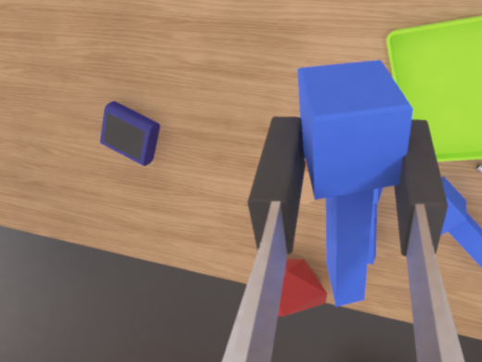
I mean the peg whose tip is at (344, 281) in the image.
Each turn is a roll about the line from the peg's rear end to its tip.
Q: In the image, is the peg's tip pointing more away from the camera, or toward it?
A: away

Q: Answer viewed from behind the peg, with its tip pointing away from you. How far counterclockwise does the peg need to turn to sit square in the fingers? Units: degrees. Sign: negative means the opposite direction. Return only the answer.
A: -15.0

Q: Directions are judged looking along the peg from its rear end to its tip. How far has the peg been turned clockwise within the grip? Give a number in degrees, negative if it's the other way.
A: -15.0

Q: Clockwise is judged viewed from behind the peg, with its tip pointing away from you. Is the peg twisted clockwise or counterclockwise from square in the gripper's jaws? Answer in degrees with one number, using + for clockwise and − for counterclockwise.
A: -15.0
